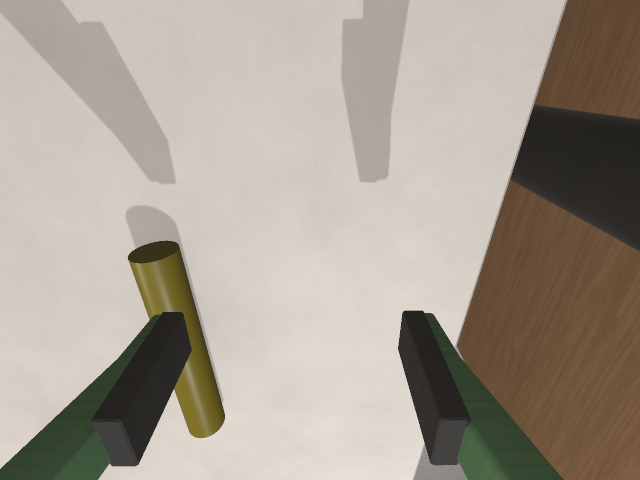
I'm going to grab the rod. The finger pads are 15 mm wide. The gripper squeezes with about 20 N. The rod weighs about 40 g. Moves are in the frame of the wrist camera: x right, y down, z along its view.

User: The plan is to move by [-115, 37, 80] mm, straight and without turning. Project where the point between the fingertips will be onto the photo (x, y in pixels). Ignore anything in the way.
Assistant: [109, 356]

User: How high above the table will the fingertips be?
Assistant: -1 mm

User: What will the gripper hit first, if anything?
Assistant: The rod
